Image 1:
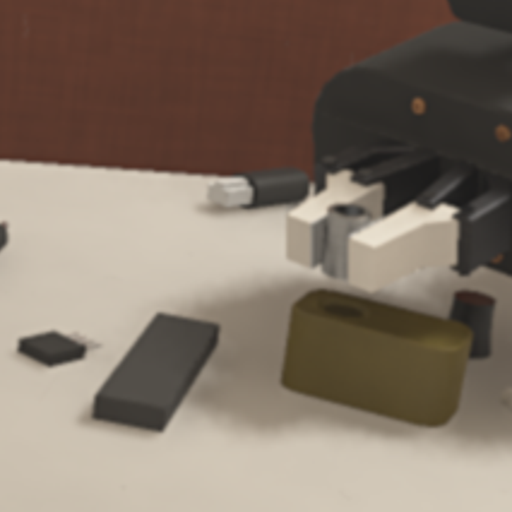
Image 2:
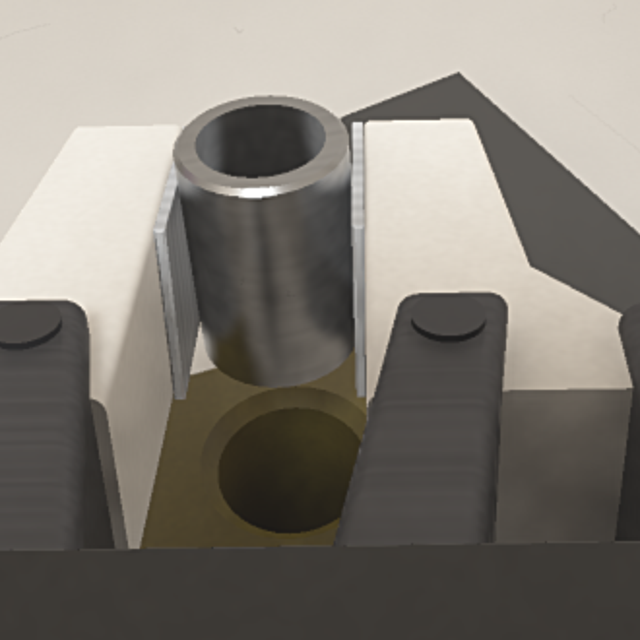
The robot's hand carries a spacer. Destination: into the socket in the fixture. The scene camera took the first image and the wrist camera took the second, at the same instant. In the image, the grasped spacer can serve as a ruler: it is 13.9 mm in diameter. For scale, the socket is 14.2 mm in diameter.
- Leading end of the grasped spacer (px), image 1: (342,271)
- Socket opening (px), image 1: (343,307)
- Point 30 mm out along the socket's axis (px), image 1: (357,218)
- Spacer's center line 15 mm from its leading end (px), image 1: (347,226)
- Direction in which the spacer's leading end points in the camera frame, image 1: [-0.13, 0.87, 0.47]
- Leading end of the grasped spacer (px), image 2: (281,330)
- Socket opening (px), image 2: (291,458)
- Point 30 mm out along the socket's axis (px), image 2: (267,226)
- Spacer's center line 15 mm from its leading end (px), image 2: (266,195)
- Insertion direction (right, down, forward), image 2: [0.03, 0.73, 0.68]
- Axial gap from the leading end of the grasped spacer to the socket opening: 13.3 mm
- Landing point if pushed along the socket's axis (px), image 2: (290,422)
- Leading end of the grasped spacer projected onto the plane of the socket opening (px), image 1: (336,310)
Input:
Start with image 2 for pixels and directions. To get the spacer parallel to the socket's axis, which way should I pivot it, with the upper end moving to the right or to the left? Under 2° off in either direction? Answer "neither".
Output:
neither
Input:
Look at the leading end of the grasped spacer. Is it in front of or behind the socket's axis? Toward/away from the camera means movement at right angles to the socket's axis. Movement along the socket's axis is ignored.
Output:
Behind
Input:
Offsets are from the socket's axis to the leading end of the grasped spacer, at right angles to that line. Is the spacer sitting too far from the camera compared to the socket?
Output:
Yes
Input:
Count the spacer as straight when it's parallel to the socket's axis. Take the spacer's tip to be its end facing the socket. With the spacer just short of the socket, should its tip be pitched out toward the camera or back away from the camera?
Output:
Back away from the camera
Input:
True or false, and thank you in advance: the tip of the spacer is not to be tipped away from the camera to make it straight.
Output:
False
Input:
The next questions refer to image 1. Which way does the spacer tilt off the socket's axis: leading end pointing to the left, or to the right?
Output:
Right
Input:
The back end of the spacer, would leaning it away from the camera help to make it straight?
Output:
Yes
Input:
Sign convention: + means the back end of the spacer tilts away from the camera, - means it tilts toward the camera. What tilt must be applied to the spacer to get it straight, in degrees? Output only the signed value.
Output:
+4.9
